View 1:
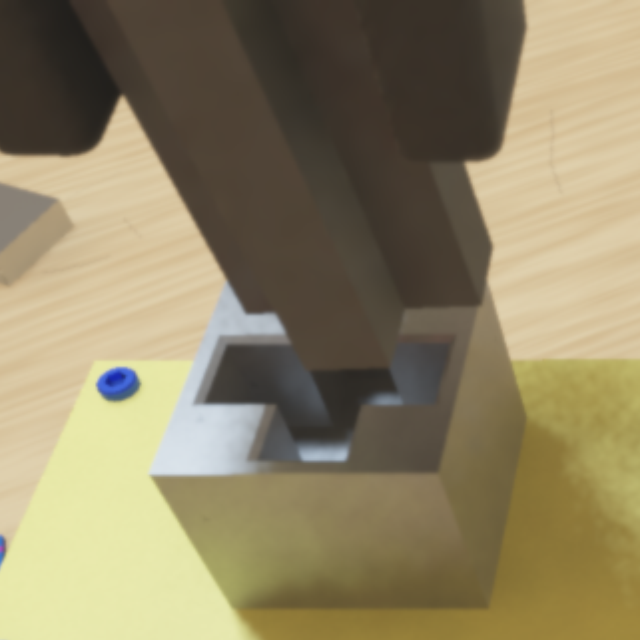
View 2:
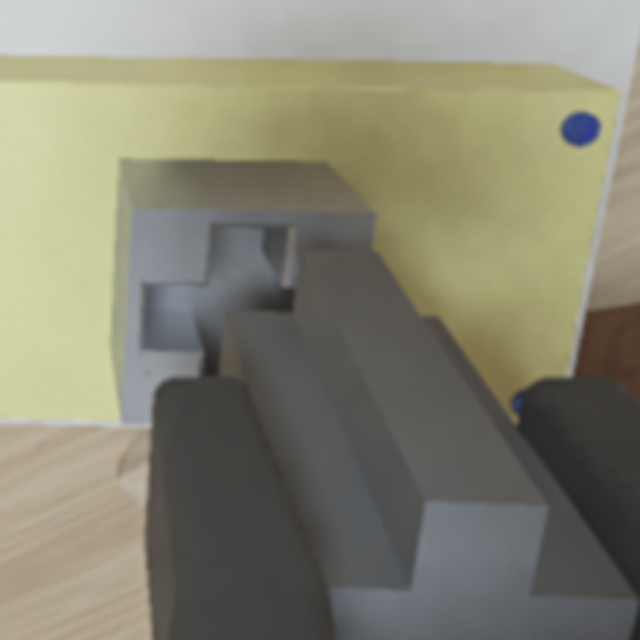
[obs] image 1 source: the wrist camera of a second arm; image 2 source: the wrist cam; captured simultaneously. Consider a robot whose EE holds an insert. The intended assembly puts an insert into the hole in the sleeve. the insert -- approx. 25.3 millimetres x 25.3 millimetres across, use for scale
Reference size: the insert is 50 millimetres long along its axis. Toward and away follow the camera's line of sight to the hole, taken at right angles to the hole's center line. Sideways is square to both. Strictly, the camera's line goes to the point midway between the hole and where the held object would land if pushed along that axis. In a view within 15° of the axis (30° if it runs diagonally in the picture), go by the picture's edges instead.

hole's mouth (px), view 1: (326, 368)
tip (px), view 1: (371, 280)
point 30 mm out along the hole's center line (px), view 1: (232, 150)
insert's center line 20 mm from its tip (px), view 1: (304, 131)
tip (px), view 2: (327, 346)
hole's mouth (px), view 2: (244, 322)
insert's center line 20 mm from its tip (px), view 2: (367, 435)
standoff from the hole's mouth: 11.4 mm
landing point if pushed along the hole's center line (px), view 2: (305, 309)
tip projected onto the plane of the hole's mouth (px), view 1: (399, 355)
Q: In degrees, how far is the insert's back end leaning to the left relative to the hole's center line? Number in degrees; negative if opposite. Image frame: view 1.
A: +3
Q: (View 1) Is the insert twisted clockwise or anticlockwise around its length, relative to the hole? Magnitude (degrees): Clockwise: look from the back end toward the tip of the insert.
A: 1° anticlockwise
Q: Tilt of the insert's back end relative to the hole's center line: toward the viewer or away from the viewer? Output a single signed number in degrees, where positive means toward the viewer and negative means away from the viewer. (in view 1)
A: +1
